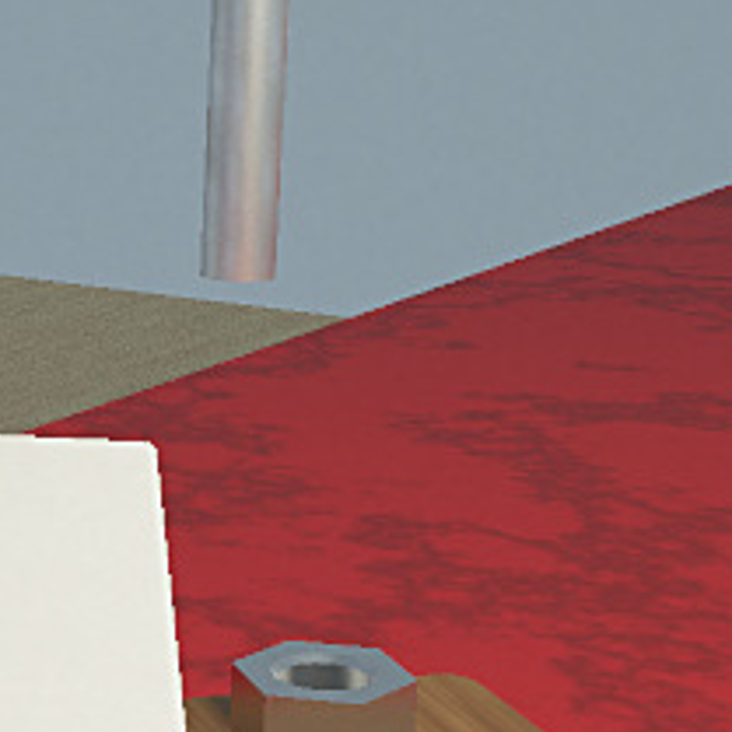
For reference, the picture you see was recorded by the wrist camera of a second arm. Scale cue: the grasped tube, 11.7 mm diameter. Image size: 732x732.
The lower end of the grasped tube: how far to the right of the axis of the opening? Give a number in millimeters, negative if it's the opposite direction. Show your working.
Lower end at (237, 275), opening at (324, 671)
Gap along the axis ≈ 54.0 mm
Pushed straight in, it lands at (226, 602)
Its miss has a component of 100.1 px to the left
Scale that way ≈ 6.4 px/mm
Offset = 100.1 / 6.4 = 15.6 mm
=> -15.6
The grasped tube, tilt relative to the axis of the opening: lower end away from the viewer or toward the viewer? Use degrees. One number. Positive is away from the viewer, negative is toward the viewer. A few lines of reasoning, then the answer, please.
If it were straight, the grasped tube would be seen about 81° from end-on
It's seen about 81° from end-on
Its back end leans 81 - 81 = 0°
=> 0
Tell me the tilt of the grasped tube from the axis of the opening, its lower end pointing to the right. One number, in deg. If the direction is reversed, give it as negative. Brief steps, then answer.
Lower end at (237, 275)
30 mm back along its center line: (247, 81)
If it were straight, that would be at (244, 81)
The difference has a component of 2.5 px to the right
At about 6.55 px/mm, that's 2.5 / 6.55 = 0.4 mm
Its back end leans asin(0.4 / 30) = 1° that way, so its lower end points to the left
=> -1
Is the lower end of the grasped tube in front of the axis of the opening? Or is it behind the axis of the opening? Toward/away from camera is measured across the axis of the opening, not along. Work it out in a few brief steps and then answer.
Lower end at (237, 275), opening at (324, 671)
Gap along the axis ≈ 54.0 mm
Pushed straight in, it lands at (226, 602)
Its miss has a component of 63.7 px away from the viewer
Scale that way ≈ 2.14 px/mm
Offset = 63.7 / 2.14 = 29.8 mm
=> behind
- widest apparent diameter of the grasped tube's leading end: 75 px
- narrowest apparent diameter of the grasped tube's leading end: 12 px
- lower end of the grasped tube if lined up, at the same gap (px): (341, 313)
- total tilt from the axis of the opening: 1 degree
